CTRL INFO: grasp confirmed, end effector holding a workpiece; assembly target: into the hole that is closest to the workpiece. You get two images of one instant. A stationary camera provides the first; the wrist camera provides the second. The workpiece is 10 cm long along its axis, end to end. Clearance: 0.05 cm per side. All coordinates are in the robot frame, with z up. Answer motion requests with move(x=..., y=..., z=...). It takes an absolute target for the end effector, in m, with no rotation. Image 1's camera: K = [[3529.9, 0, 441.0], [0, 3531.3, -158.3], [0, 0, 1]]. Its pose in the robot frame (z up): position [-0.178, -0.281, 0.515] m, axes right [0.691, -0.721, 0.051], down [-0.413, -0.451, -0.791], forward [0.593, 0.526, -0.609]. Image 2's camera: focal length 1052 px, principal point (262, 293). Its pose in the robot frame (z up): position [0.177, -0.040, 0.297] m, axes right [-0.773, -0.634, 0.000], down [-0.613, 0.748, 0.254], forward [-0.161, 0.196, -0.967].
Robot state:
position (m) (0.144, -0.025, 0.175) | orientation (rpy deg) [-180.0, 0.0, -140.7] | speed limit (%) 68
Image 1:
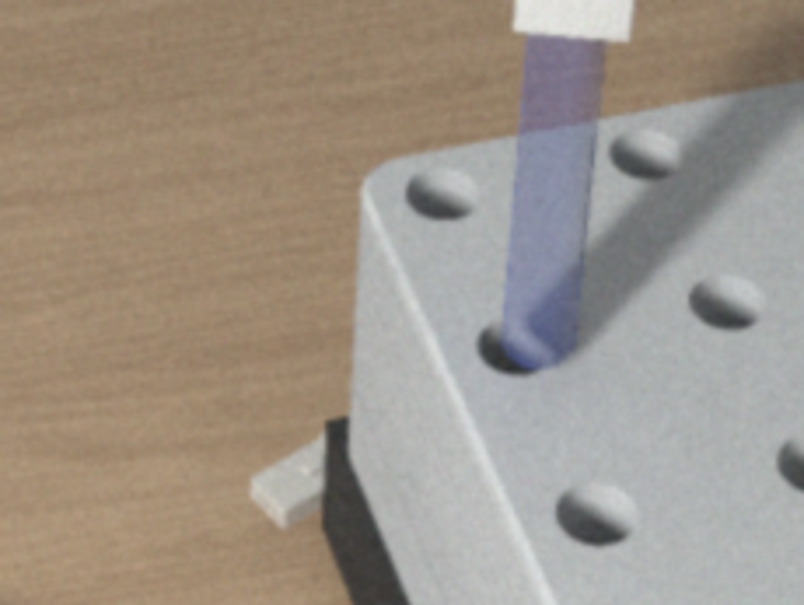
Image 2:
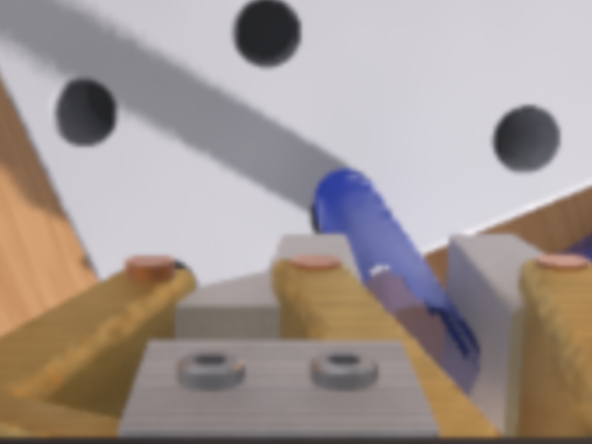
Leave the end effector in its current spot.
move(x=0.144, y=-0.025, z=0.175)
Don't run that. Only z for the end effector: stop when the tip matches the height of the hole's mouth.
move(x=0.144, y=-0.025, z=0.174)
